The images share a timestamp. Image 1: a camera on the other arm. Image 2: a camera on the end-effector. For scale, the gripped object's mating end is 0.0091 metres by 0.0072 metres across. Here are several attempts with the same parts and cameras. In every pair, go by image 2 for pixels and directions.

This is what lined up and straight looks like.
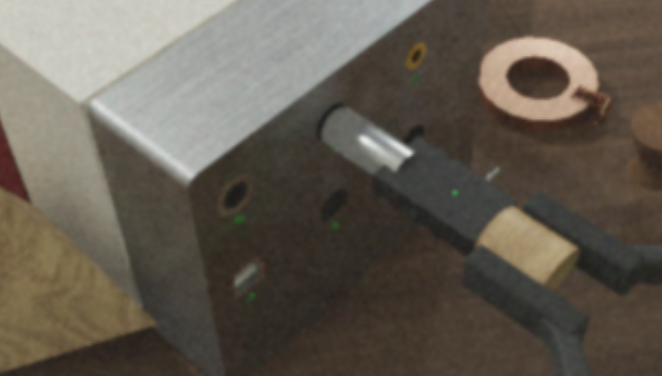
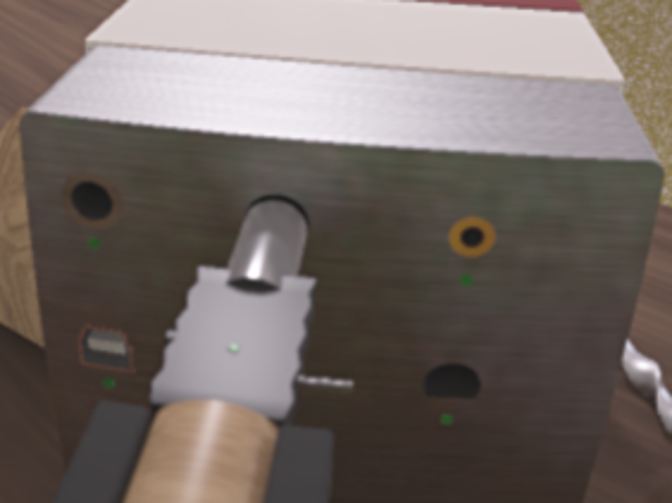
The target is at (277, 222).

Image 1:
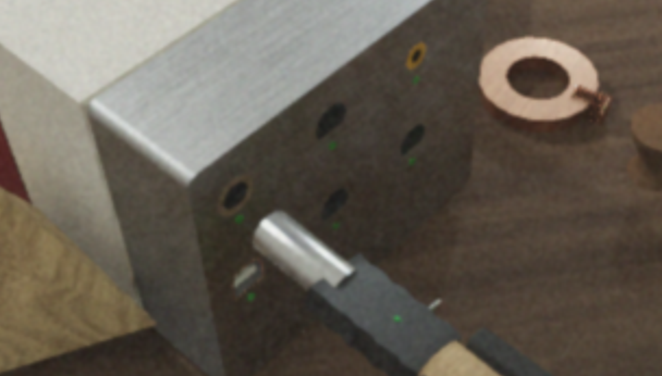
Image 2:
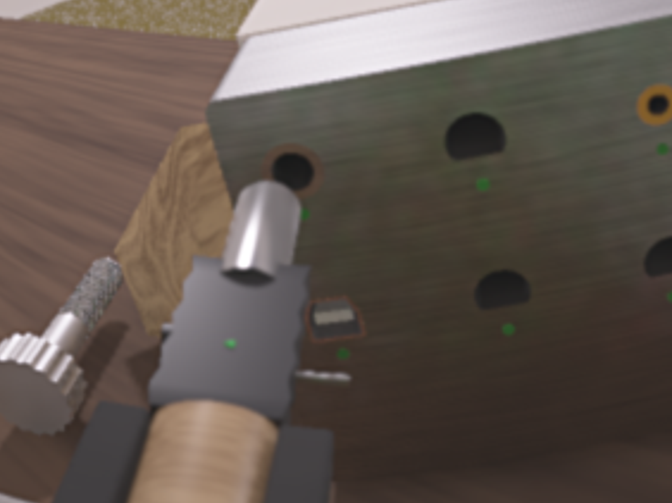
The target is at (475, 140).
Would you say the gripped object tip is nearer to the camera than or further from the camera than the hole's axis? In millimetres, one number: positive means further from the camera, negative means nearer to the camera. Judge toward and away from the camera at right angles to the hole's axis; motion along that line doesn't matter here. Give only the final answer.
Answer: 8.4
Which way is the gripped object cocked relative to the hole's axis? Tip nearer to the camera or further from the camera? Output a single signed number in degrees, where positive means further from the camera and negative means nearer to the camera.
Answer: -4.1
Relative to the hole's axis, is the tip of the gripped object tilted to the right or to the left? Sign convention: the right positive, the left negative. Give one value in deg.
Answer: -1.2
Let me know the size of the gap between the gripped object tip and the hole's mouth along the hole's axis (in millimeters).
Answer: 11.7 mm
